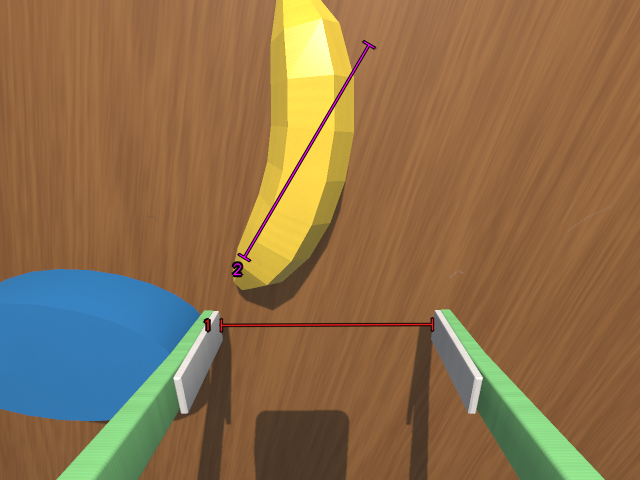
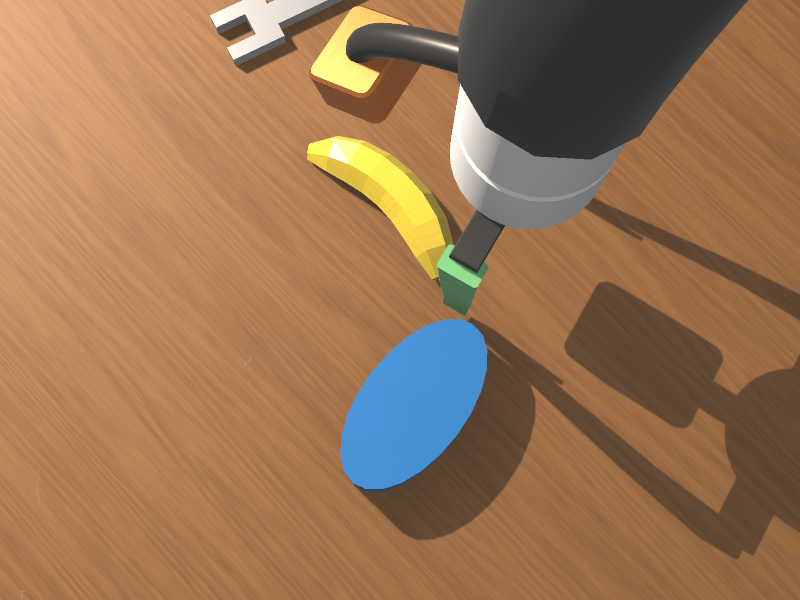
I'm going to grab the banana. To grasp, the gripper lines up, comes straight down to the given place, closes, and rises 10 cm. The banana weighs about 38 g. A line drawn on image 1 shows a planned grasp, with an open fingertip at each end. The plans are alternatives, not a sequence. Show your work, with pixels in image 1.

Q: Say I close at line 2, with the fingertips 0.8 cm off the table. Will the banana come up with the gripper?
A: Open fingertips: (244, 257) and (369, 44)
Way in: a finger hits the banana at (253, 277).
Answer: No

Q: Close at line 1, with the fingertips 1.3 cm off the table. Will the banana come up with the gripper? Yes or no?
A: Open fingertips: (221, 325) and (432, 324)
Way in: clear.
Between the pads: nothing. They close 1.1 cm to the side of it.
Answer: No
